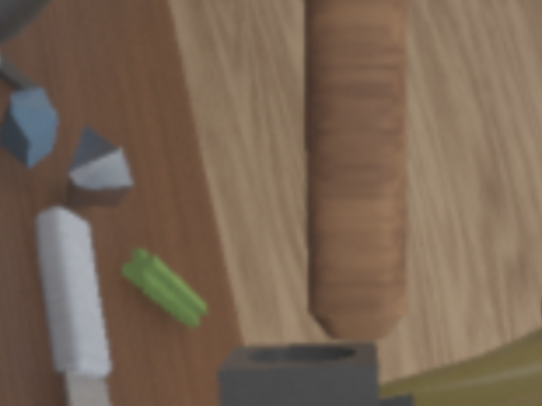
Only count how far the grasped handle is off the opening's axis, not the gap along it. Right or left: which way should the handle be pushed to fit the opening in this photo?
It should be pushed to the left.
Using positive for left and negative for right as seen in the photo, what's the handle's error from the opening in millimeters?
-8.9 mm
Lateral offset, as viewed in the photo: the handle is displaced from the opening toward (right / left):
Right
